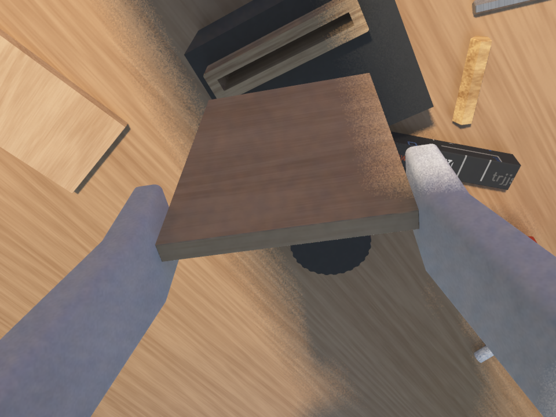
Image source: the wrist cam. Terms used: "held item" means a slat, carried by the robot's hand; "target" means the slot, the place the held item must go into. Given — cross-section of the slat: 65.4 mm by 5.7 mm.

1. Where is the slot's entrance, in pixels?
(283, 53)

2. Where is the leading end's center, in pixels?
(288, 93)

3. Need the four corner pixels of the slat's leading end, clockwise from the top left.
(208, 99), (369, 72), (370, 86), (212, 112)

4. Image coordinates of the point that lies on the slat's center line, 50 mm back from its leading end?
(286, 151)

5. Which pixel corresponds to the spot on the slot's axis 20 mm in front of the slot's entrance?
(282, 68)

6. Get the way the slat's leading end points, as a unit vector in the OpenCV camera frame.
[0.03, -0.57, 0.82]

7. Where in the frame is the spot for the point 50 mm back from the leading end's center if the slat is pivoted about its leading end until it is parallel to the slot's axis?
(286, 152)

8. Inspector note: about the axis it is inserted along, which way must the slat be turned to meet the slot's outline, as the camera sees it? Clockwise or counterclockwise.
counterclockwise

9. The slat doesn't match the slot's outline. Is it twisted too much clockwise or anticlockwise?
clockwise

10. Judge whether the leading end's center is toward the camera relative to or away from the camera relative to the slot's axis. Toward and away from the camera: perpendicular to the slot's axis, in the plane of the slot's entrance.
away

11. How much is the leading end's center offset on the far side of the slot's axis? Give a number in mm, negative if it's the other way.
6
